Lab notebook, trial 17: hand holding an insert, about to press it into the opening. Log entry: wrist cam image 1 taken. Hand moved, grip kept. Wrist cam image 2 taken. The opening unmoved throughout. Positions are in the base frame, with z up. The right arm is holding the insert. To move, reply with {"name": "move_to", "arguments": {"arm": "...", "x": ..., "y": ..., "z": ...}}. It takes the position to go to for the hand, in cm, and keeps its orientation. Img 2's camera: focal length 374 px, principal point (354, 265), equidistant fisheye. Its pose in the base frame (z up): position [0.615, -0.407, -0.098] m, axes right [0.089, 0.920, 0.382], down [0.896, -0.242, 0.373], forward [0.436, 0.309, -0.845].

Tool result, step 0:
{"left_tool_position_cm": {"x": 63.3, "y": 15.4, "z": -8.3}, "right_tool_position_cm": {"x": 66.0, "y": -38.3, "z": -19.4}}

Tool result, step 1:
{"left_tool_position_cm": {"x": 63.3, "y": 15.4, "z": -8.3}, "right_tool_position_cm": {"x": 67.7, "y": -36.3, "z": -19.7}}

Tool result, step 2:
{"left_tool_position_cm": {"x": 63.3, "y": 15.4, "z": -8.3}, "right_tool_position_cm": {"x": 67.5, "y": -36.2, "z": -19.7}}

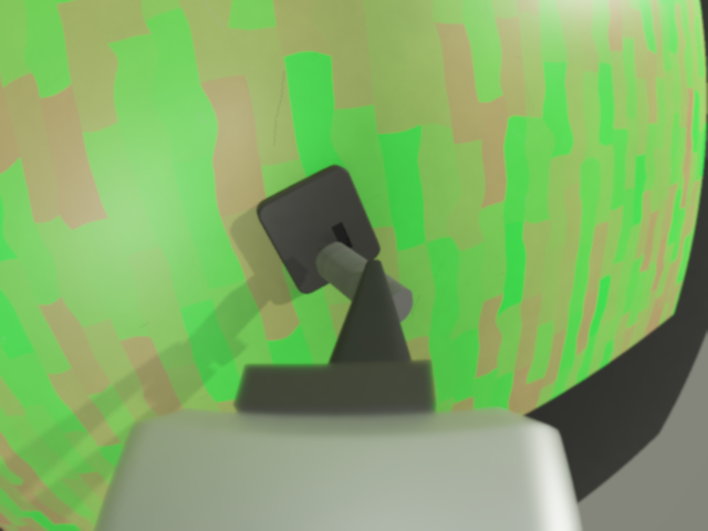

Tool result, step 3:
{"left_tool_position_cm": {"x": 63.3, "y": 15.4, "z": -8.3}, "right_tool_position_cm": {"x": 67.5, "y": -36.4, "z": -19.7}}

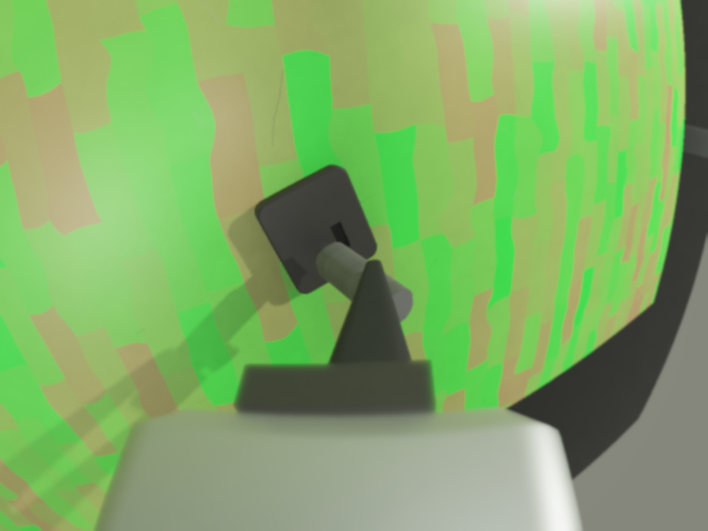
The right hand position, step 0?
{"x": 66.0, "y": -38.3, "z": -19.4}

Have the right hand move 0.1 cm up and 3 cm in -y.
{"name": "move_to", "arguments": {"arm": "right", "x": 67.5, "y": -39.4, "z": -19.6}}
